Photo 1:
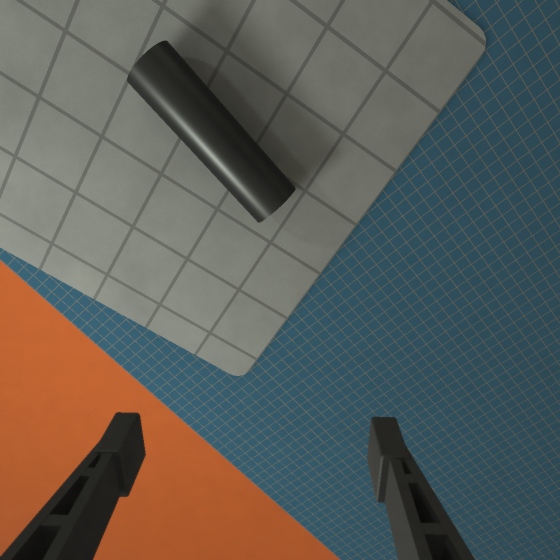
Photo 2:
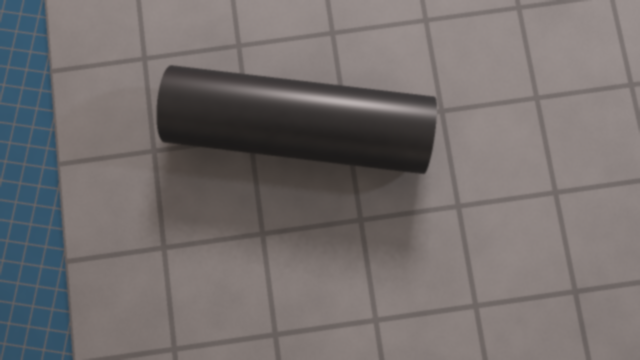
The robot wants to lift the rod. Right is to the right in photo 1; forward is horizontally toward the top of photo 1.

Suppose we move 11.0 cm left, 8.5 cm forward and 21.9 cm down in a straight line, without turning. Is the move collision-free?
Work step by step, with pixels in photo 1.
Path of the gripper's tip: (255, 436) to (123, 124)
Height above the table: 20.5 cm to -1.3 cm
After 20.4 cm, a finger hits the rod at (204, 144).
Answer: No.
